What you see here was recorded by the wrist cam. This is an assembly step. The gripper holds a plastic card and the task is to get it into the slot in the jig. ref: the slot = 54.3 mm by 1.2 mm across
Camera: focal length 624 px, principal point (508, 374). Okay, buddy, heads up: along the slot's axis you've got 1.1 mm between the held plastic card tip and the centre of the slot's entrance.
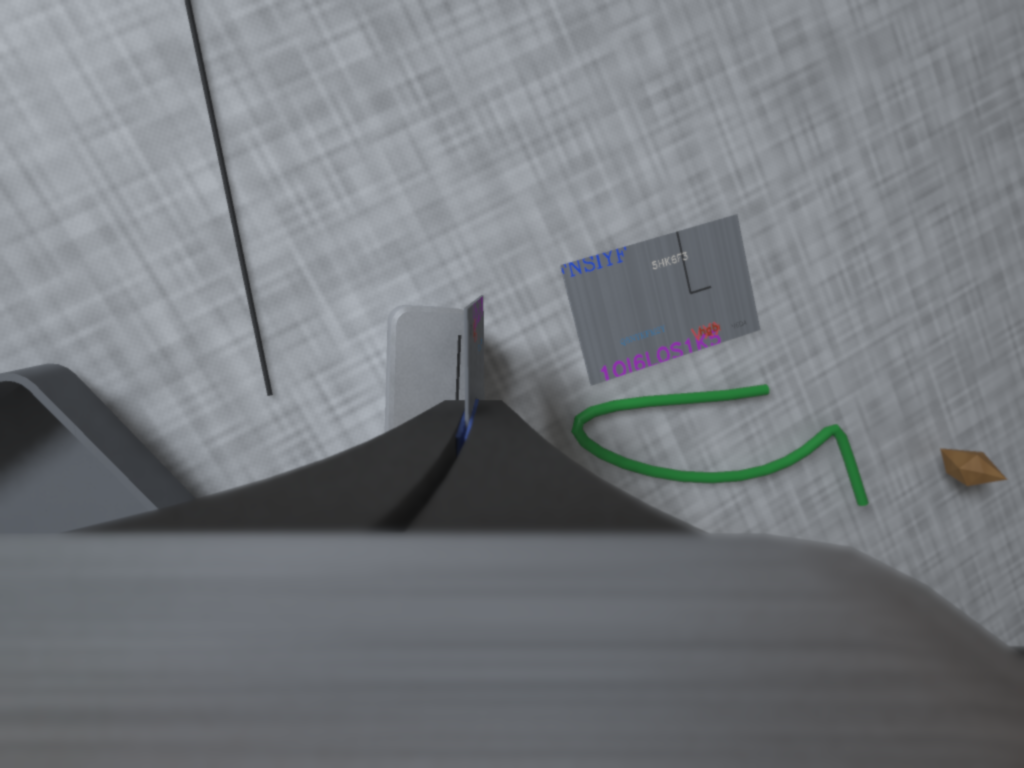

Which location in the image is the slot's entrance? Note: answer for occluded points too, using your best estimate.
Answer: (456, 409)

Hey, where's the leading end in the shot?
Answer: (482, 370)

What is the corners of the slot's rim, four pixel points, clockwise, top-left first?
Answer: (457, 337), (461, 337), (455, 480), (452, 480)

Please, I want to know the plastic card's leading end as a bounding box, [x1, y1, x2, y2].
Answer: [481, 299, 484, 439]

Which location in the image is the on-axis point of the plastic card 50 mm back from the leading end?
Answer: (475, 397)

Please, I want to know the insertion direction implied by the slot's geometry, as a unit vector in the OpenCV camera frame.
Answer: [-0.23, -0.12, 0.97]

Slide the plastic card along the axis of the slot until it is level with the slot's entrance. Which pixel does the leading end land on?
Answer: (482, 370)

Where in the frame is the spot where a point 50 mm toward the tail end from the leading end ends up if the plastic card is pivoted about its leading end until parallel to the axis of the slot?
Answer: (515, 391)

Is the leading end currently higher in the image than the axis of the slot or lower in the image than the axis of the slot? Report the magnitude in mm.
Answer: higher, 14 mm

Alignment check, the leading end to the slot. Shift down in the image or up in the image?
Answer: down

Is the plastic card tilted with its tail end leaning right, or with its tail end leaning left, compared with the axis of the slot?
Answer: left

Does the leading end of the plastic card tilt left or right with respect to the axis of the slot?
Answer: right

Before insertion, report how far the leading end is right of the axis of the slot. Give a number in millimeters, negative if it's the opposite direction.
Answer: 9

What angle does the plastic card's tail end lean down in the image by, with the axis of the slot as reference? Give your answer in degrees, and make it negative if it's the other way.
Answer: 2

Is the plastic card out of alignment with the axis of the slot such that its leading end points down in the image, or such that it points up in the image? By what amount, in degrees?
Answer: up, 2 degrees

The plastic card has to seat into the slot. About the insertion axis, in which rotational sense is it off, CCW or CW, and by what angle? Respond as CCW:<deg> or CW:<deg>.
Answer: CCW:3

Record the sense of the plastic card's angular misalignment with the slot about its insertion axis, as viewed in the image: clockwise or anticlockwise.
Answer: anticlockwise

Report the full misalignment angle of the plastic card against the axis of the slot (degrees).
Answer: 13 degrees
